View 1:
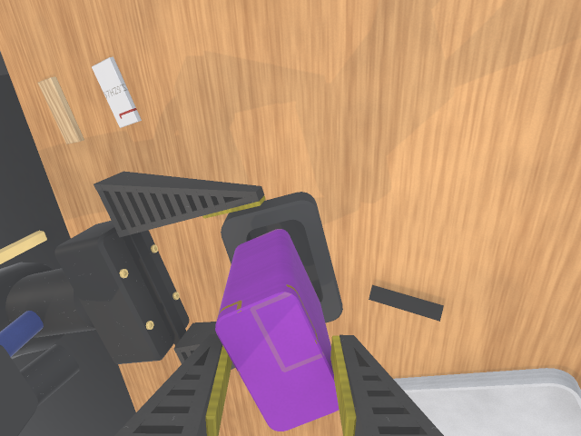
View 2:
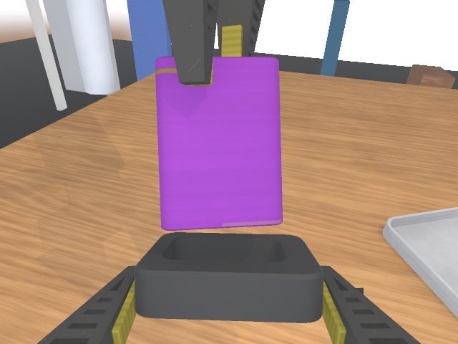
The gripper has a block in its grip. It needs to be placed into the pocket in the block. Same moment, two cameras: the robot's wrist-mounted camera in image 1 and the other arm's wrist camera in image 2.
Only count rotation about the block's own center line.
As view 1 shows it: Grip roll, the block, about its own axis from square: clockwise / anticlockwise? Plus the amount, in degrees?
Anticlockwise, 24 degrees
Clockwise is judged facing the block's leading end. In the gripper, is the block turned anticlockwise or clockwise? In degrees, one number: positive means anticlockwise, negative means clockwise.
-24
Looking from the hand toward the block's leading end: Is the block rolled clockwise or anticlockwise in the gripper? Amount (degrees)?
Anticlockwise, 24 degrees
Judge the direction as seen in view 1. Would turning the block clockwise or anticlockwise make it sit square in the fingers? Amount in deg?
Clockwise, 24 degrees
